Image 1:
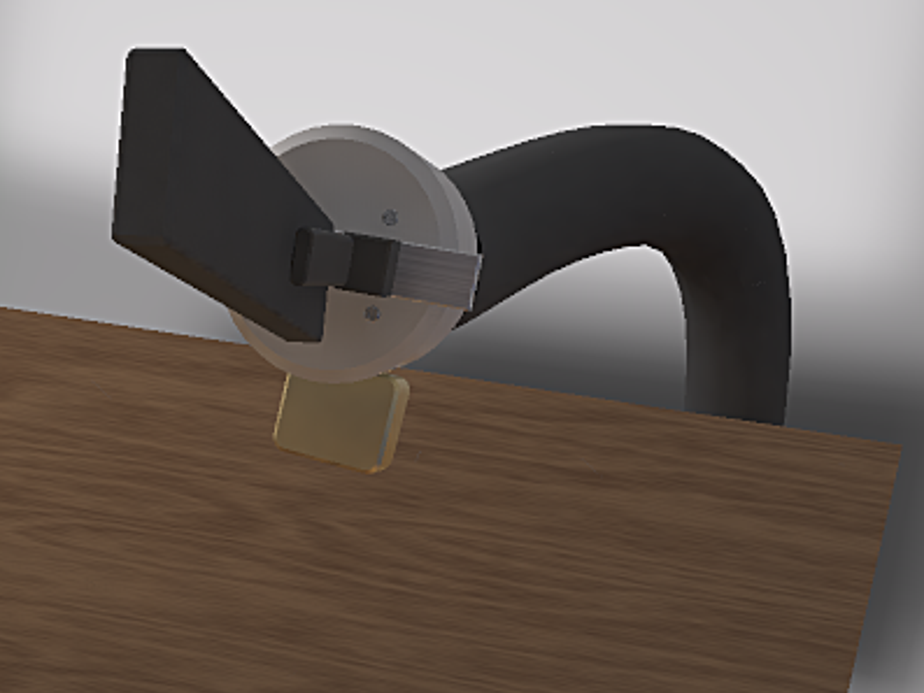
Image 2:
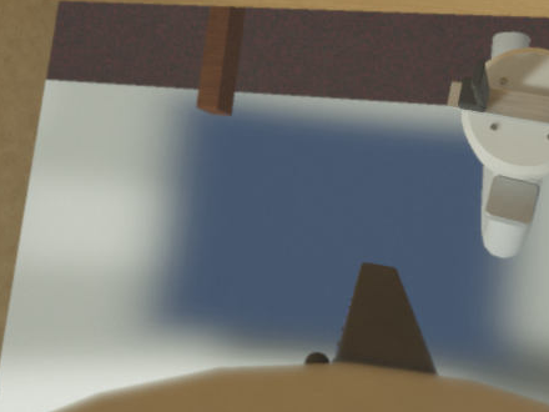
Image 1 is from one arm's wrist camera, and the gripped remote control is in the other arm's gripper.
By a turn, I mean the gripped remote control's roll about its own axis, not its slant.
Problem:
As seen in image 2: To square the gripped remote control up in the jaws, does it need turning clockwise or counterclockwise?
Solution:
counterclockwise

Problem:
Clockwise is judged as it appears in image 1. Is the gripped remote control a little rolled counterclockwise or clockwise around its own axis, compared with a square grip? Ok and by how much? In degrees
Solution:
7 degrees counterclockwise

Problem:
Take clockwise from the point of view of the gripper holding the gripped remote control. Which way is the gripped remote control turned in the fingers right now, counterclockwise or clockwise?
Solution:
clockwise
